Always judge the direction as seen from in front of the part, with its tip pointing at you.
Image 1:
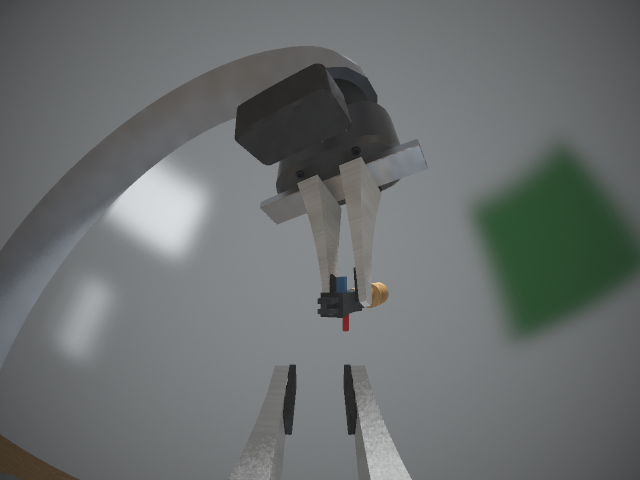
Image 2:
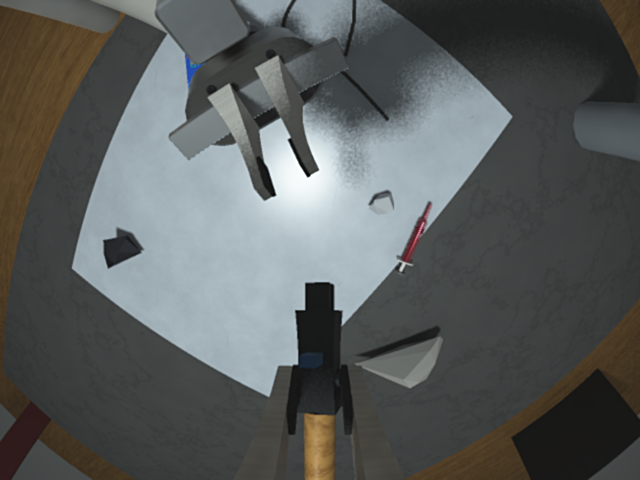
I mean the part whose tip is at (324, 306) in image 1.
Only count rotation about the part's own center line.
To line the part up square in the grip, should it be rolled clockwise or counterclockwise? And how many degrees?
14 degrees counterclockwise
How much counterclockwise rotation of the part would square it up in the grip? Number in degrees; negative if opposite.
14
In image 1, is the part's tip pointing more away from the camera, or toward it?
toward
